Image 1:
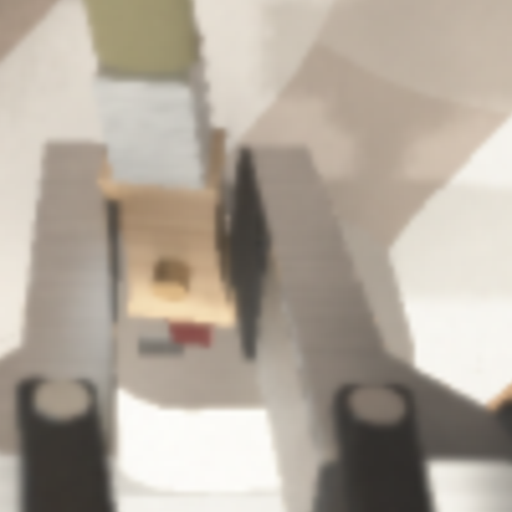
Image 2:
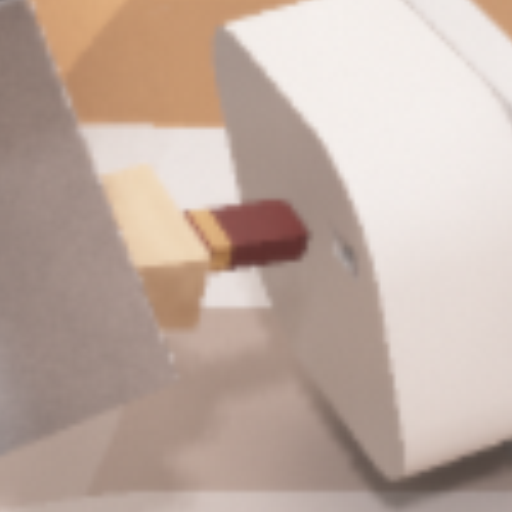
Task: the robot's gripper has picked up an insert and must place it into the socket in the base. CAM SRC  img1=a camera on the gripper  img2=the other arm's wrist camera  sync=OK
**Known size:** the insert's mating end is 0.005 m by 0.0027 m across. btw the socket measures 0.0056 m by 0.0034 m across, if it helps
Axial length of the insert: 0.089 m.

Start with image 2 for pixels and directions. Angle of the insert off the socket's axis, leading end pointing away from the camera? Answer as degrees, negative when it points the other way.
14

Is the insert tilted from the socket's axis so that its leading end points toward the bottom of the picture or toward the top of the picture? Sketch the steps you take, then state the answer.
Leading end at x=296, y=228
10 mm back along its center line: x=188, y=243
If it were straight, that would be at x=185, y=264
The difference has a component of 18.3 px toward the top of the picture
At about 12.26 px/mm, that's 18.3 / 12.26 = 1.5 mm
Its tail end leans asin(1.5 / 10) = 9° that way, so its leading end points toward the bottom of the picture
Answer: Down

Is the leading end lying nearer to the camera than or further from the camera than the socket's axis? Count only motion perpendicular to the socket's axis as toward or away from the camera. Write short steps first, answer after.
Image 2: leading end at x=296, y=228, socket at x=344, y=251
Image 1: leading end at x=193, y=337, socket at x=160, y=345
Let g be the gap along the axis, d the offset away from image 2's camera, and s the offset downward in image 2
s ≈ -3.1 mm
In image 2 it looks 3.1 mm out along the axis: 0.97 g + 0.24 d = 3.1
In image 1 it looks 4.0 mm across the axis (right is positive): 0.79 d - 0.61 s = 4.0
Solving: g = 2.5 mm, d = 2.7 mm
Answer: Further
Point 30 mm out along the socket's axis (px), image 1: x=164, y=162
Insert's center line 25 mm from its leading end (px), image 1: x=175, y=230
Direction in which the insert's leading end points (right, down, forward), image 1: [0.15, 0.64, 0.76]
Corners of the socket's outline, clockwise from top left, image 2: x=328, y=219, x=353, y=250, x=359, y=284, x=334, y=252
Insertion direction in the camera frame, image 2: [0.89, -0.34, 0.30]
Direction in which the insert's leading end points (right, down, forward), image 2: [0.82, -0.20, 0.54]
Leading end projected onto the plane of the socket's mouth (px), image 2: x=324, y=218
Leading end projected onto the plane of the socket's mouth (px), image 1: x=192, y=351
